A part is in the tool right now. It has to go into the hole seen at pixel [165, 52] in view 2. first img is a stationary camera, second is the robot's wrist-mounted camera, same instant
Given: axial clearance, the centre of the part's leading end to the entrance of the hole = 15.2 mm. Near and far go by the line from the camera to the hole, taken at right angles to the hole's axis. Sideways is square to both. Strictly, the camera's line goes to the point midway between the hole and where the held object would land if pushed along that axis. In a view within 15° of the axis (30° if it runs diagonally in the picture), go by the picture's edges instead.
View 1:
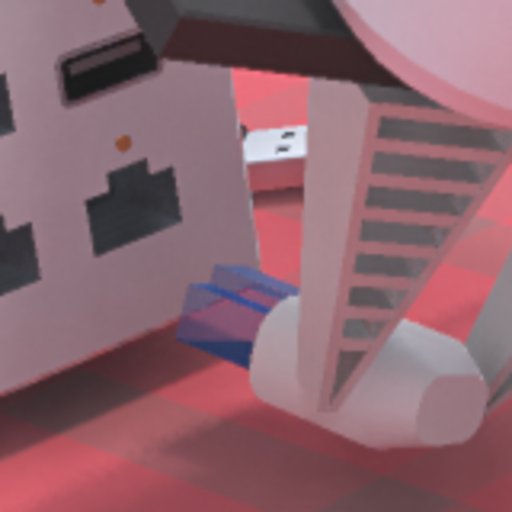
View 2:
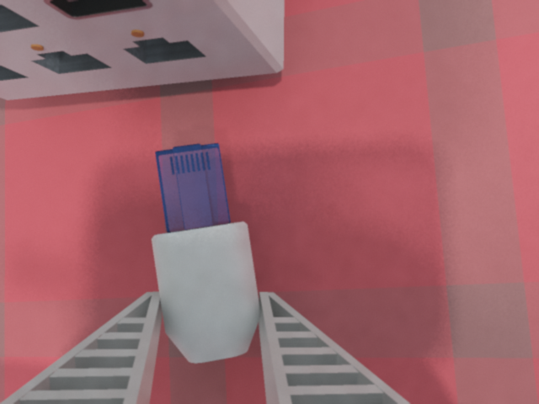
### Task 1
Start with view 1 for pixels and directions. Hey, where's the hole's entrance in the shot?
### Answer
[134, 211]

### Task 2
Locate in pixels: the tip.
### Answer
[216, 310]

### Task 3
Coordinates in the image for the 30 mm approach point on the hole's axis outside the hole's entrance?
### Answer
[276, 265]

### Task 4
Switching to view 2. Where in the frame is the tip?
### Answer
[187, 149]

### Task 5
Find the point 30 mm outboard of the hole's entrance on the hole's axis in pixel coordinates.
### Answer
[159, 225]

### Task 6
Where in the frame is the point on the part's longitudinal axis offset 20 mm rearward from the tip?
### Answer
[203, 254]

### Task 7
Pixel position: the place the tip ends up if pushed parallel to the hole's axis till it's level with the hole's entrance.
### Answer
[189, 70]

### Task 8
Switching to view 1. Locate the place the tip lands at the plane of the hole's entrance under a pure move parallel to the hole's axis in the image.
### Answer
[146, 282]

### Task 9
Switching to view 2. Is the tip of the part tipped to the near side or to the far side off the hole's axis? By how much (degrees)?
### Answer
Near side, 2°

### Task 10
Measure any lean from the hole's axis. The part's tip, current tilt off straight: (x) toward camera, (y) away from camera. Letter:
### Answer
x

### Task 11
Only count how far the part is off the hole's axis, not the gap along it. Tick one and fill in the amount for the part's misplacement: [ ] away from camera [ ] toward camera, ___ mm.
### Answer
Away from camera, 7.9 mm

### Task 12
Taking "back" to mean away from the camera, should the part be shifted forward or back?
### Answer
forward

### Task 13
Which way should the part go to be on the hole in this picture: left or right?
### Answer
left

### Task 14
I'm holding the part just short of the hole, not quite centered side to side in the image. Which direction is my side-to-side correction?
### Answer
Leftward.

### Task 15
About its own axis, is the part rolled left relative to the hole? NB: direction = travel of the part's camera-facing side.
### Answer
No

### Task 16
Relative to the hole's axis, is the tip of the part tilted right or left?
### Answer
Left

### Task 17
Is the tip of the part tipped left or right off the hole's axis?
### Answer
Left

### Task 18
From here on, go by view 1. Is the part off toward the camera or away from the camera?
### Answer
away from the camera

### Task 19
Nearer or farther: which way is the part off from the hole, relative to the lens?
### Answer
Farther

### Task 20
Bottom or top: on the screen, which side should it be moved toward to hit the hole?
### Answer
top

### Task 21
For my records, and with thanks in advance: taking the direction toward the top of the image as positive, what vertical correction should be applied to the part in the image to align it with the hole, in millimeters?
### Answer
+7.1 mm
